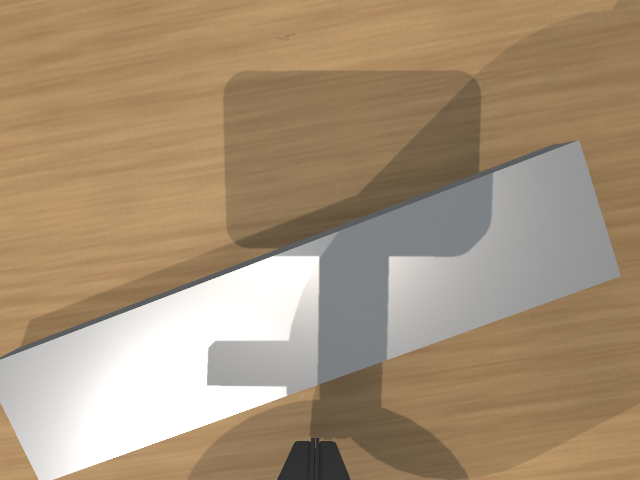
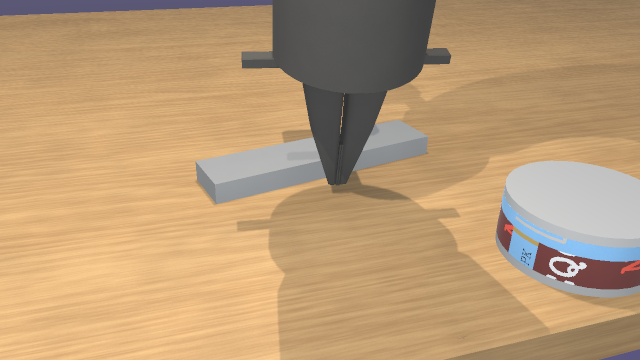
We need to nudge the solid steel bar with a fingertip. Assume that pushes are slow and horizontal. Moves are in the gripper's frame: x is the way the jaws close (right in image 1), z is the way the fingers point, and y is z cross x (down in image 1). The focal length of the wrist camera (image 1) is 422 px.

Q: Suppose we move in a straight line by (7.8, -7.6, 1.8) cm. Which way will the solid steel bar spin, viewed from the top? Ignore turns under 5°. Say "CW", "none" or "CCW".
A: CCW

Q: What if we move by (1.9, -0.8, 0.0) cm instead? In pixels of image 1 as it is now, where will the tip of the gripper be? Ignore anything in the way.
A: (382, 432)
